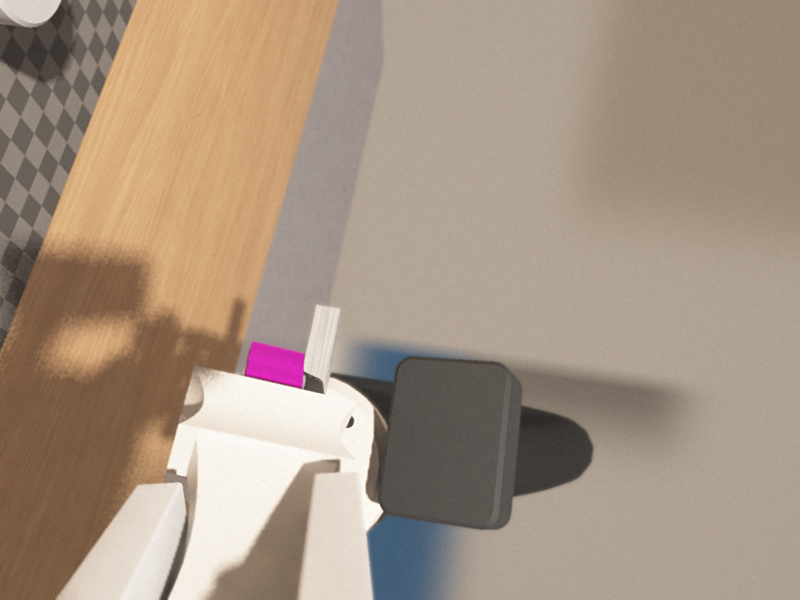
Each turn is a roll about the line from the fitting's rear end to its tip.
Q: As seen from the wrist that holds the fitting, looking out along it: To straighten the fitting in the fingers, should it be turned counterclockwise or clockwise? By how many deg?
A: Counterclockwise, 22 degrees
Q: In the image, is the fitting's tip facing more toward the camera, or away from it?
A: Away
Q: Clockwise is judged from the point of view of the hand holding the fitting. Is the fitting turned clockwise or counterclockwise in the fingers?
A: Clockwise
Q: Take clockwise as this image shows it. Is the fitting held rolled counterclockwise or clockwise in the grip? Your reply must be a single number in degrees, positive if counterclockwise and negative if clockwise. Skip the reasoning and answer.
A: -22
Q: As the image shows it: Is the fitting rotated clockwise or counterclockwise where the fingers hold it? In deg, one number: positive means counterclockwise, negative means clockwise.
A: -22
